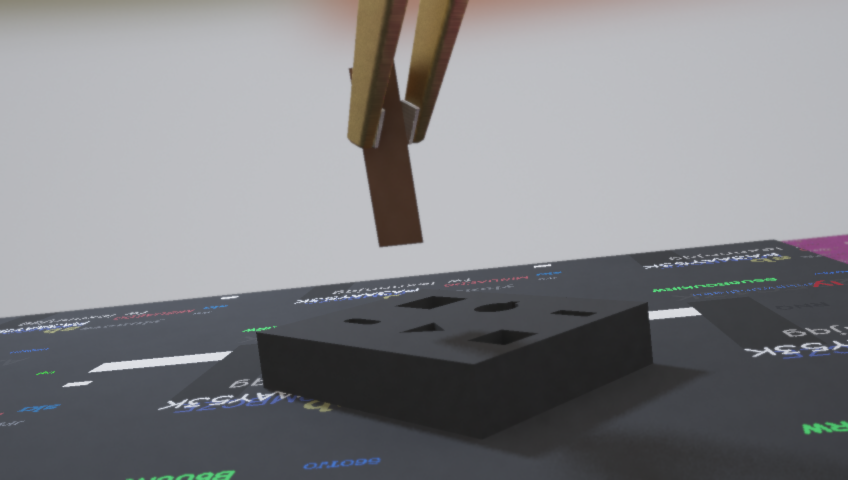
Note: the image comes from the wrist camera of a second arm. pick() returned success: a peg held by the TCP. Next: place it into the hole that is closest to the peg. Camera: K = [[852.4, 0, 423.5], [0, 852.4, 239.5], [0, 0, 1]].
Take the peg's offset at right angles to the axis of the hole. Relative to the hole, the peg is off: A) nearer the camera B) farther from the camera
B
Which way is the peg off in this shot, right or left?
It's off to the left.
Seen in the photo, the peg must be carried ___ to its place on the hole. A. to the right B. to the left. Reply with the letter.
A
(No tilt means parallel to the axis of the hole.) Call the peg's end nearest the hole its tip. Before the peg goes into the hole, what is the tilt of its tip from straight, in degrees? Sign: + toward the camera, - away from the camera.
-4°
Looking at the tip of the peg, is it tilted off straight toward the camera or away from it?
Away
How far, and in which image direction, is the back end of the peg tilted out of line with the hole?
3° to the left
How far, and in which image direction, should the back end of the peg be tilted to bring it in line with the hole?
3° to the right
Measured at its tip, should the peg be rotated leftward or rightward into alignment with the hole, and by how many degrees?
Leftward, 3°
